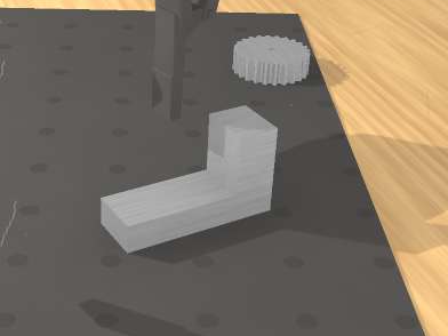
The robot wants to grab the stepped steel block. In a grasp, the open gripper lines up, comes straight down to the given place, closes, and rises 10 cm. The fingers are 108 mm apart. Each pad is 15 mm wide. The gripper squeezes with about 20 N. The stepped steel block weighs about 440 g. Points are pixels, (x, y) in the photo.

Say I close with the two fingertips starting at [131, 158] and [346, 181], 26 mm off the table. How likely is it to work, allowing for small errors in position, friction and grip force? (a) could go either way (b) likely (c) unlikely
a
